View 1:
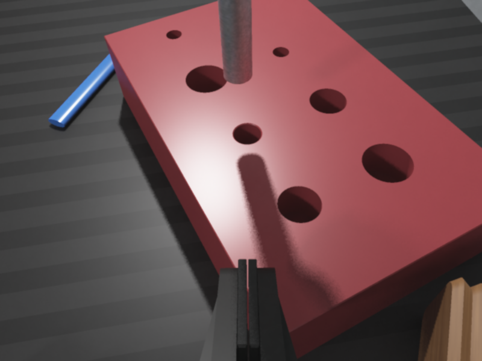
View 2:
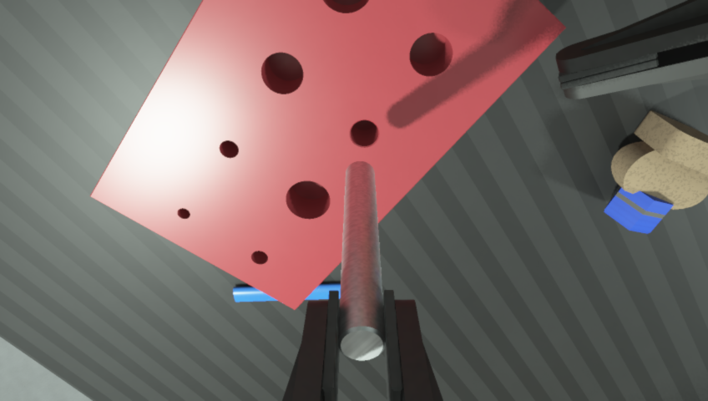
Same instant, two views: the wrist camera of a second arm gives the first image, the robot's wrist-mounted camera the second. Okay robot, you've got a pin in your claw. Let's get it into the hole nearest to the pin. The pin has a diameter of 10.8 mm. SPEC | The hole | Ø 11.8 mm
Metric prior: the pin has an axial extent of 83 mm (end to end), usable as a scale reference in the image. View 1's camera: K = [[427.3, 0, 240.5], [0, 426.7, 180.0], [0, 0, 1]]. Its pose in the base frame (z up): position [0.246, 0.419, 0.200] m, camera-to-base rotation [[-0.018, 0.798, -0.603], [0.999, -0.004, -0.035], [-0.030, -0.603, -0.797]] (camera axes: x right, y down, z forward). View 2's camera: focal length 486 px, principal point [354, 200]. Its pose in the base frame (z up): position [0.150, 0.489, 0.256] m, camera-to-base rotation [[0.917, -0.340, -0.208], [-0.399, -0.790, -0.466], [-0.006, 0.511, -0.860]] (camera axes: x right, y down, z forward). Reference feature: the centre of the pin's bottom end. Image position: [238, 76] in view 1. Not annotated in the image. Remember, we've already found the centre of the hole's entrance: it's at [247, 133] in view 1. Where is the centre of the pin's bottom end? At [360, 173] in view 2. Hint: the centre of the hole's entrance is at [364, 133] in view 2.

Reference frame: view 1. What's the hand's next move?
Shift the pin 2.9 mm right and 3.5 mm toward the camera. Then push it straight in.
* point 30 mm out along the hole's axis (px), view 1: [245, 77]
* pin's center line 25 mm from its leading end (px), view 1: [235, 15]
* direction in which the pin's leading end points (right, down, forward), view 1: [0.03, 0.60, 0.80]
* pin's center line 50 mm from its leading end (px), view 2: [360, 255]
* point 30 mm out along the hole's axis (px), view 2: [365, 166]
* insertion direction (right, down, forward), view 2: [0.01, -0.51, 0.86]
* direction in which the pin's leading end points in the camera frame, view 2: [0.01, -0.51, 0.86]
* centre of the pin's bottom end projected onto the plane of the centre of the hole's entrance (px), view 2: [359, 142]
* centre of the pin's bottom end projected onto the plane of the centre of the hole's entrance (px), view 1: [240, 127]
